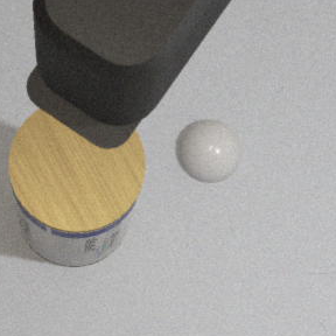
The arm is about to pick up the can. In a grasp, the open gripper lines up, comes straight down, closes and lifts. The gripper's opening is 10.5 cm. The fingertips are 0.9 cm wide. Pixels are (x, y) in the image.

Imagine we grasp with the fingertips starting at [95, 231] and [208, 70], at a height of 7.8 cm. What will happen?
A finger hits the can on the way in.
